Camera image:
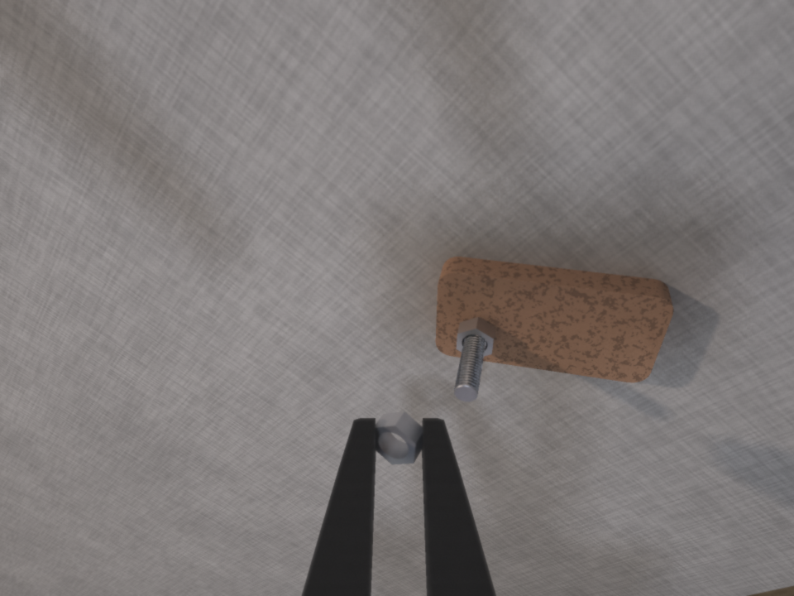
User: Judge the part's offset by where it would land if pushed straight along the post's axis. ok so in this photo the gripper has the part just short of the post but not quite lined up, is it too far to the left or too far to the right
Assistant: too far to the left
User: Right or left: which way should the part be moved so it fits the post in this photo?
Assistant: right
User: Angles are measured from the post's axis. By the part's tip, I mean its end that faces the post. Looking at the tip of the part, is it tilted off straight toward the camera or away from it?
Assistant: Away
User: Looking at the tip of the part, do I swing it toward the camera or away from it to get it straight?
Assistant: Toward
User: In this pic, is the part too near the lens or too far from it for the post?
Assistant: Too near
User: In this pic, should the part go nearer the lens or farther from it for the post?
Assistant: Farther
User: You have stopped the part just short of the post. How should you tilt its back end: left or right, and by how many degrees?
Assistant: Right, 13°
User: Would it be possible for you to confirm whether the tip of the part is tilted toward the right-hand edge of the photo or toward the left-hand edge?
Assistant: It is tilted toward the right-hand edge.
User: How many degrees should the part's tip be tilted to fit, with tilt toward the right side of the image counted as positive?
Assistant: -13°
